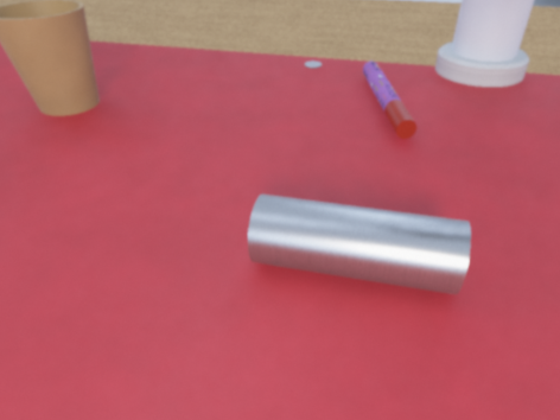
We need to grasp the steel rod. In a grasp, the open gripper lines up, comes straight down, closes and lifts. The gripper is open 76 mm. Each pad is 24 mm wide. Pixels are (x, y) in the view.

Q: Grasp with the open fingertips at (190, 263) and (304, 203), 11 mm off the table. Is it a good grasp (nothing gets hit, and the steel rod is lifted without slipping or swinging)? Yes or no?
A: No
